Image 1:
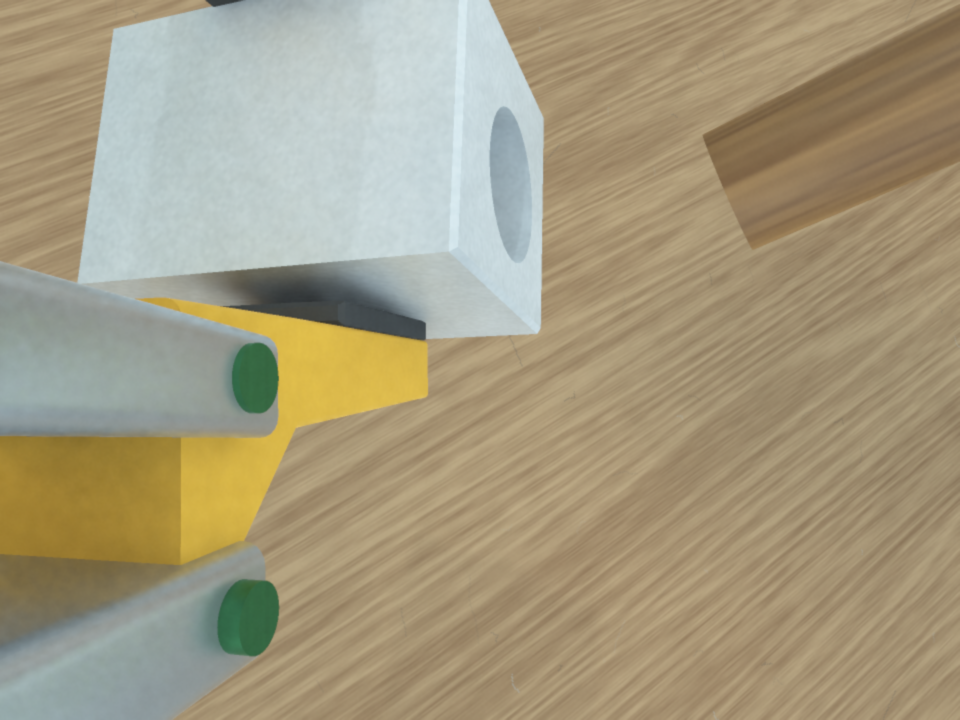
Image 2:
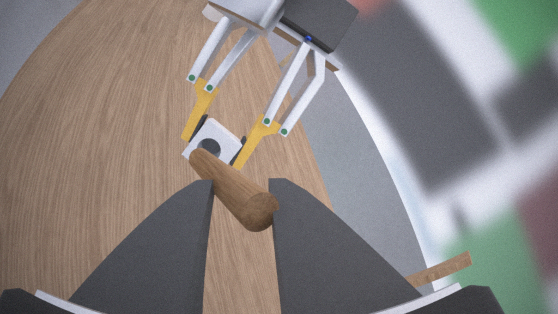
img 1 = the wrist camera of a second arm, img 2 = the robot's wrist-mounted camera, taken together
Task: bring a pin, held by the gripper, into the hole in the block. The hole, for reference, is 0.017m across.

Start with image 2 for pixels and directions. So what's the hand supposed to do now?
Swing the pin's back end 20.4° left and 3.1° toward the top of the picture, pivoting on its tip. Move the pin 3.6 mm right. Then slide it straight in.
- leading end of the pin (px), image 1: [728, 192]
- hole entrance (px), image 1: [513, 186]
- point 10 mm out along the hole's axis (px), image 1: [603, 176]
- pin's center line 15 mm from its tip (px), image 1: [881, 121]
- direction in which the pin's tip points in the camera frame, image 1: [-0.84, 0.36, 0.41]
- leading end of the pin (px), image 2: [199, 158]
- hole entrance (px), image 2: [208, 150]
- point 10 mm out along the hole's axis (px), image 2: [207, 152]
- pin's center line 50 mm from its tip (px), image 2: [229, 186]
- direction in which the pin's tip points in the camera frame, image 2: [-0.55, -0.22, 0.81]
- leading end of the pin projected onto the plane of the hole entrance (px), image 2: [203, 152]
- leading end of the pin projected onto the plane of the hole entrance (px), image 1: [520, 213]

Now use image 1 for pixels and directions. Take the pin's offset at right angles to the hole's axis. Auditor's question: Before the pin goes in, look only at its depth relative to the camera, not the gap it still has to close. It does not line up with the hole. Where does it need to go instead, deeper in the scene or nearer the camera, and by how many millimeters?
Nearer the camera, 2.2 mm

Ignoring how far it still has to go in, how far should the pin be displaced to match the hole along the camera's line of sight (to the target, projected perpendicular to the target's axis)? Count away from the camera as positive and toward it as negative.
-2.2 mm
